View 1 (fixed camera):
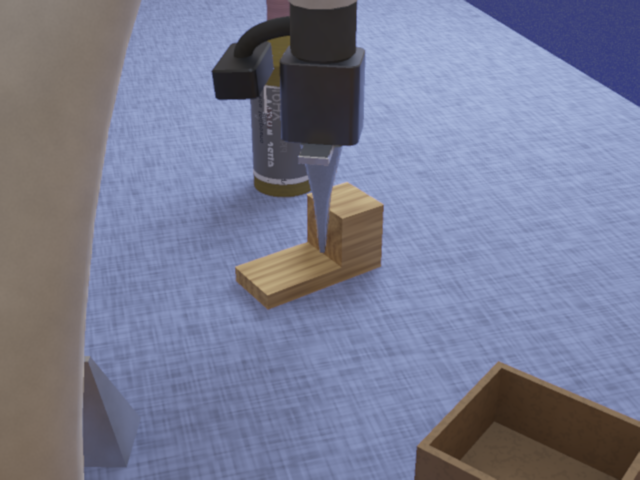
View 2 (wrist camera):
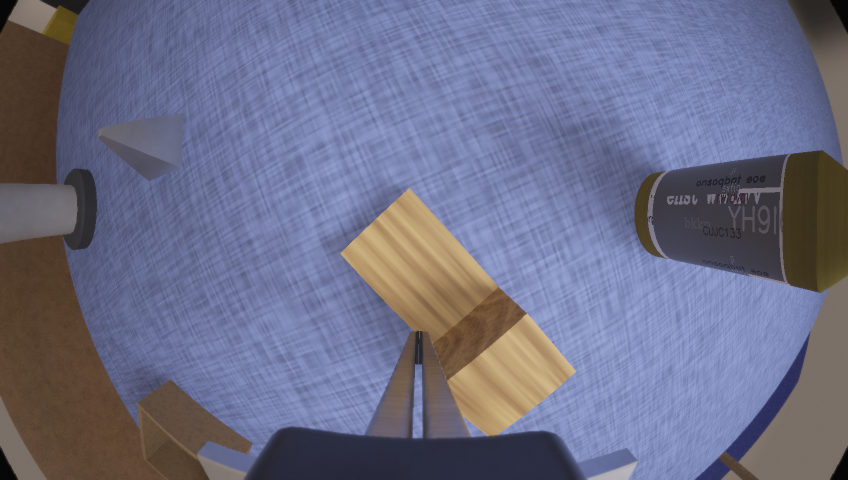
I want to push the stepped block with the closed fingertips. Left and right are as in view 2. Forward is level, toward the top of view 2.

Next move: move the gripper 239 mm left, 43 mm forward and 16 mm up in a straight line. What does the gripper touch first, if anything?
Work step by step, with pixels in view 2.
Path of the gripper's tip: (419, 334) to (99, 248)
Height above the table: 33 mm to 49 mm
Nothing is in the way.
Answer: Nothing
